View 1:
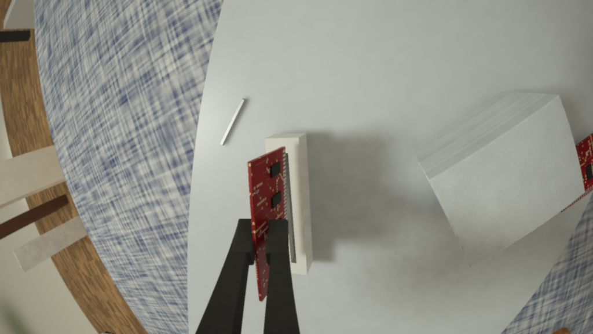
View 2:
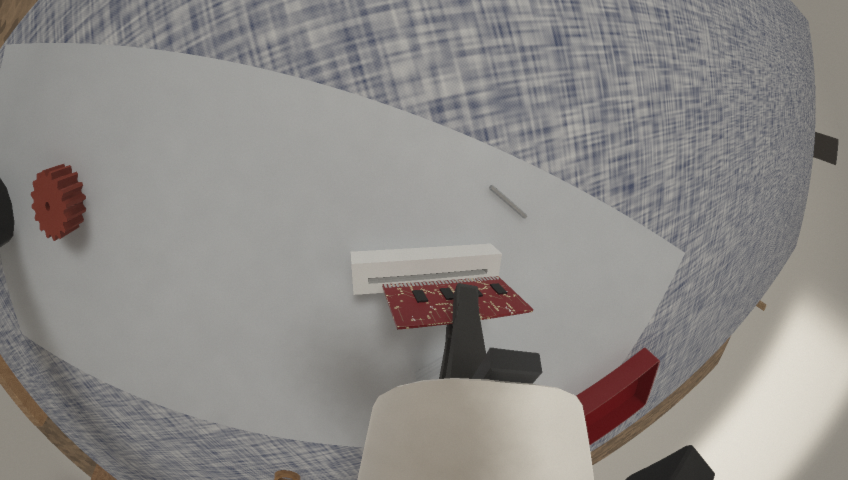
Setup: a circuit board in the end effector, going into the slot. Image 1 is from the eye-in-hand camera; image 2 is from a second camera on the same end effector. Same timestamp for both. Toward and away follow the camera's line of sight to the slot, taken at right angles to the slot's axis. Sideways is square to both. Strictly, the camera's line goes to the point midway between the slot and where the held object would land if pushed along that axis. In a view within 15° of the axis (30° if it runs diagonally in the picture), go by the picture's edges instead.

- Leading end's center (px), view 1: (285, 208)
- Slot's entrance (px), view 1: (289, 213)
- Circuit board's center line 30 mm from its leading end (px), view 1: (261, 234)
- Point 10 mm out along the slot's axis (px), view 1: (283, 221)
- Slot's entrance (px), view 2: (430, 276)
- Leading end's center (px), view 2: (443, 281)
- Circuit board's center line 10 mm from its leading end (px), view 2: (450, 290)
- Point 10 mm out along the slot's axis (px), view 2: (435, 285)
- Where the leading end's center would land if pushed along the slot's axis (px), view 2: (440, 275)
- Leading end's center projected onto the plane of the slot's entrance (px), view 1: (289, 203)
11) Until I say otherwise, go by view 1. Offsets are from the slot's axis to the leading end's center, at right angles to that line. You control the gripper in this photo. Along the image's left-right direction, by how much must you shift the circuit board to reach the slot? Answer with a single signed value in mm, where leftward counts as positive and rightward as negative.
-3.2 mm
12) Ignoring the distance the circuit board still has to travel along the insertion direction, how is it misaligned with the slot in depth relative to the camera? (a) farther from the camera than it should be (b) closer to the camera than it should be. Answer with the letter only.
b
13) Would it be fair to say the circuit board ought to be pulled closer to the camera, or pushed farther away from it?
pushed
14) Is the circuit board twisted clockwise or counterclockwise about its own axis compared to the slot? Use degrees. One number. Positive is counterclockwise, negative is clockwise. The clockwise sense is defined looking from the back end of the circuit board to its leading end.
-2.5
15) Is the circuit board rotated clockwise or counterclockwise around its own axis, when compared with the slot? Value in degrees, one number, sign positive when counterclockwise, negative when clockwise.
-2.5
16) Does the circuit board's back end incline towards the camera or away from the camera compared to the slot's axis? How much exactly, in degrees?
Towards, 1.1 degrees
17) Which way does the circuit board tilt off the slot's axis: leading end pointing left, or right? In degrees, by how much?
Right, 2.5 degrees
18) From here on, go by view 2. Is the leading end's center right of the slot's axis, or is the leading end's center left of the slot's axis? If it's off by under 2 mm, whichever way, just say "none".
Right
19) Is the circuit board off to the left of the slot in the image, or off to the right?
It's off to the right.
